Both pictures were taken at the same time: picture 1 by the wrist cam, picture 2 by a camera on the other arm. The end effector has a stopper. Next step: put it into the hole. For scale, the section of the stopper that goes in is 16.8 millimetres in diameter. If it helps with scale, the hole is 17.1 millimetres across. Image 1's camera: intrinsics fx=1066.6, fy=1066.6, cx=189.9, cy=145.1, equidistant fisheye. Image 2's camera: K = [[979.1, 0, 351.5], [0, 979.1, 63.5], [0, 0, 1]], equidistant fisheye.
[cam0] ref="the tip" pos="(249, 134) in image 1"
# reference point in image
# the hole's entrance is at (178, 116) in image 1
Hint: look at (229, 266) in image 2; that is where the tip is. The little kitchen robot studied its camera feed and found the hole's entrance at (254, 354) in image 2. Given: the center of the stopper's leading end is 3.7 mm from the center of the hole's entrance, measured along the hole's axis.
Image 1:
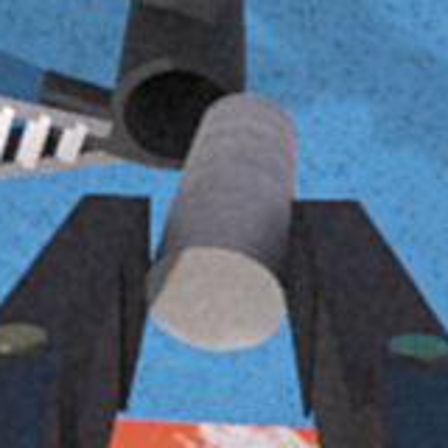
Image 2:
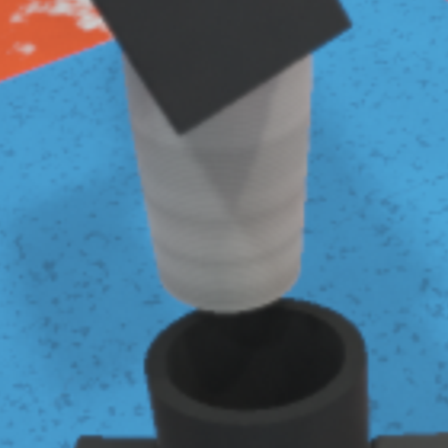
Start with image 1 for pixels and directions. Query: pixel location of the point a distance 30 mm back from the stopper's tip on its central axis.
(220, 267)

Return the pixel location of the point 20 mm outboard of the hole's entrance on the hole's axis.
(171, 197)

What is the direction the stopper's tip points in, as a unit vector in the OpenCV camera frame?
[0.17, -0.58, 0.80]

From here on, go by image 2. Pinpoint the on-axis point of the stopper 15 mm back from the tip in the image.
(221, 138)

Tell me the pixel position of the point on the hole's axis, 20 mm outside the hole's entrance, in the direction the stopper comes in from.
(236, 161)

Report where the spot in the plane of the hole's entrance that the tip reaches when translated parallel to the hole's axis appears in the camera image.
(232, 297)

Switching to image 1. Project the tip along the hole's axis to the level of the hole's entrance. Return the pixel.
(249, 120)

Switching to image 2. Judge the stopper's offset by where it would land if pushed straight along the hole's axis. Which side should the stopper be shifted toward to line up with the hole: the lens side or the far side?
the lens side

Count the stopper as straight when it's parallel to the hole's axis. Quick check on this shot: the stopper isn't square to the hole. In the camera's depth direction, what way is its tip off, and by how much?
Away from the camera, 7°

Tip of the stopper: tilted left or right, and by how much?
Left by 2°

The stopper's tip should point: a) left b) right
b

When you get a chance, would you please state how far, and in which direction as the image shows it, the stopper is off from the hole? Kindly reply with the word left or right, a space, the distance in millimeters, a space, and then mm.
left 1.6 mm

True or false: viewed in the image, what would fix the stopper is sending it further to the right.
True

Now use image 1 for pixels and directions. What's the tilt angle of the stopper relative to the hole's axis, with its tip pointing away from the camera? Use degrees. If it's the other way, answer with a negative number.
0
